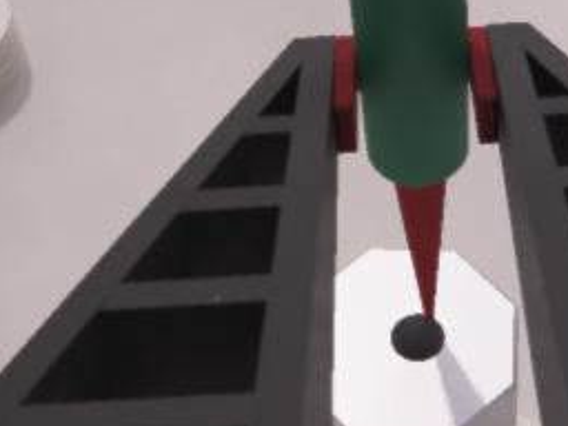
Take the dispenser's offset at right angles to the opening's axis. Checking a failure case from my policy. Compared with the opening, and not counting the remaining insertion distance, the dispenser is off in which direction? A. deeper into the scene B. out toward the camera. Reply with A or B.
A

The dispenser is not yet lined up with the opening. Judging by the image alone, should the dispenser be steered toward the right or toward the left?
Toward the left
